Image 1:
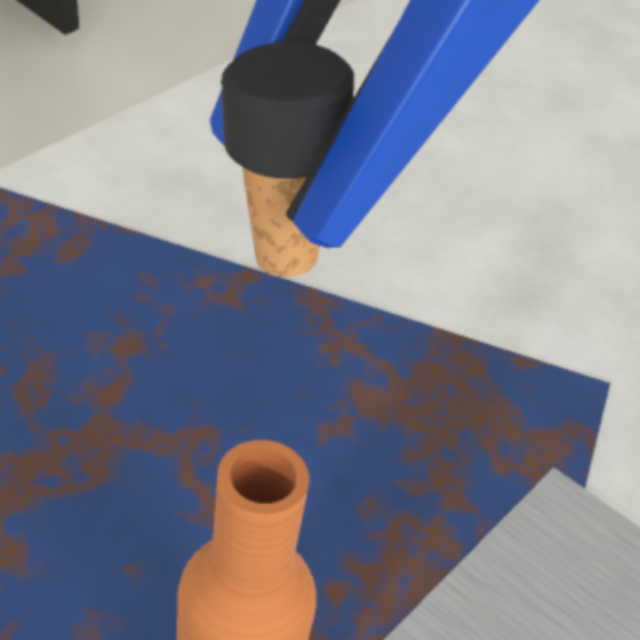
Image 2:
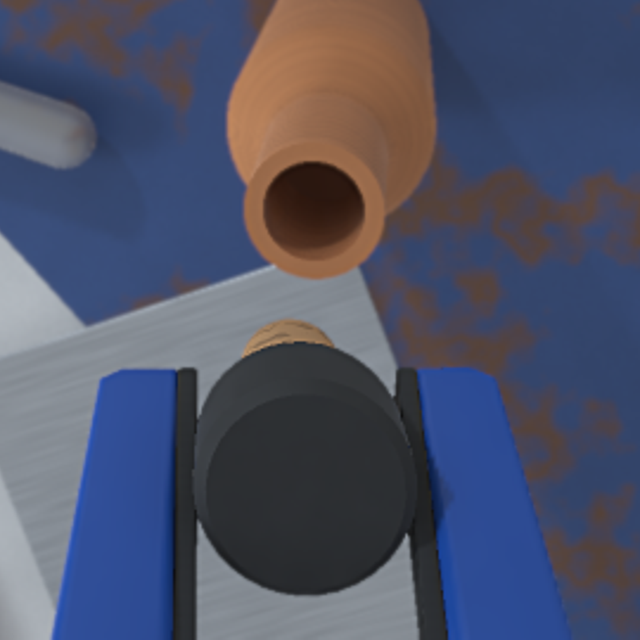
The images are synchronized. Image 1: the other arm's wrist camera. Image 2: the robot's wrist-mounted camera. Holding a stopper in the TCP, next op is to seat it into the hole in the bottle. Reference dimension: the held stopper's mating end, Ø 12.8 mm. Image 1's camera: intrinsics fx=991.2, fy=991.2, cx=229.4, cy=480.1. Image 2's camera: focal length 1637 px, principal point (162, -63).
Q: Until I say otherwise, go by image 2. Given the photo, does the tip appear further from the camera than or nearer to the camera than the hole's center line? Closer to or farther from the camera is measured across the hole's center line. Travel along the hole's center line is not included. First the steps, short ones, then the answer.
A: Image 2: tip at (290, 367), hole at (313, 211)
Image 1: tip at (286, 257), hole at (263, 476)
Let g be the gap along the axis, d the offset away from image 2's camera, and s the offset to the right in image 2
s ≈ 0.7 mm
In image 2 it looks 15.3 mm out along the axis: 0.28 g + 0.96 d - 0.01 s = 15.3
In image 1 it looks 34.4 mm out along the axis: 0.59 g + 0.3 d + 0.75 s = 34.4
Solving: g = 57.9 mm, d = -0.9 mm
=> nearer
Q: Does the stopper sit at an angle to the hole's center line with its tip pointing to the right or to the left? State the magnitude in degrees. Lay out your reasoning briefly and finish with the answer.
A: Tip at (290, 367)
30 mm back along its center line: (305, 489)
If it were straight, that would be at (264, 507)
The difference has a component of 36.9 px to the right
At about 12.7 px/mm, that's 36.9 / 12.7 = 2.9 mm
Its rear end leans asin(2.9 / 30) = 6° that way, so its tip points to the left
=> left, 6°
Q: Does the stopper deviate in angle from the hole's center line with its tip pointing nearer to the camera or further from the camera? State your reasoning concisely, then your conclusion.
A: If it were straight, the stopper would be seen about 21° from end-on
It's seen about 18° from end-on
Its rear end leans 21 - 18 = 3° nearer to the camera, so its tip points further from the camera
=> further
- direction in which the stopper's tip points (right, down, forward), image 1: [0.04, 0.64, 0.76]
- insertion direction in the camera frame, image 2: [0.15, -0.11, 0.98]
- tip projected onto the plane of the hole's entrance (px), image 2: (320, 206)
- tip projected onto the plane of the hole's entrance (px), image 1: (258, 474)
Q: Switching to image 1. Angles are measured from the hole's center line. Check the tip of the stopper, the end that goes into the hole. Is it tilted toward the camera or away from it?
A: Toward the camera
